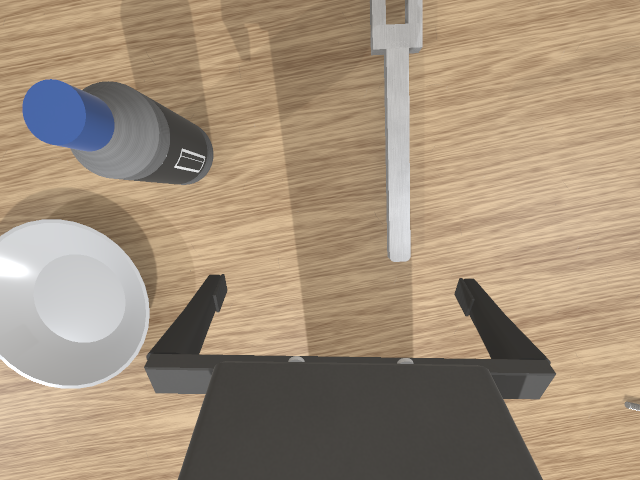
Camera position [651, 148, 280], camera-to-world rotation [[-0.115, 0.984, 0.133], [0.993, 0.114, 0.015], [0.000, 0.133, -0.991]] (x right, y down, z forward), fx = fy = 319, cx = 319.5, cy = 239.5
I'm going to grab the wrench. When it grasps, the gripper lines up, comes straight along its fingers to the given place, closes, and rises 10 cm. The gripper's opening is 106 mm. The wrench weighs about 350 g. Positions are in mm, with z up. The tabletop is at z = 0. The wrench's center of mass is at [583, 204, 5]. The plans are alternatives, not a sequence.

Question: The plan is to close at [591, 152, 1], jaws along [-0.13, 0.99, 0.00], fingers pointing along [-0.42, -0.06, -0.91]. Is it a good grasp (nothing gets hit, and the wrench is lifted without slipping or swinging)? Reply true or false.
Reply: false

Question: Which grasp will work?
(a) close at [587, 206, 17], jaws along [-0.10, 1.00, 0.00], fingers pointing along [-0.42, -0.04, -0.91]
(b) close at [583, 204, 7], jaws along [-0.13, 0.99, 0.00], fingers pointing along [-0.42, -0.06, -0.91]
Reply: (b)
